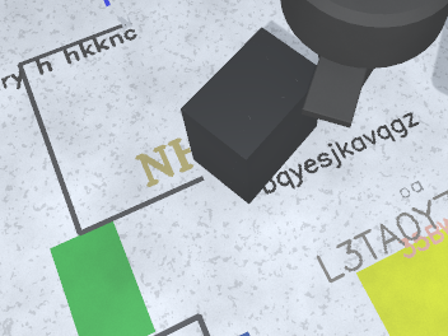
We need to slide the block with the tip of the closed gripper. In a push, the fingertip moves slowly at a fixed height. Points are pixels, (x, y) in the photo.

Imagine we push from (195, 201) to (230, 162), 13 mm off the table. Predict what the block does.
It slides along with almost no turn.
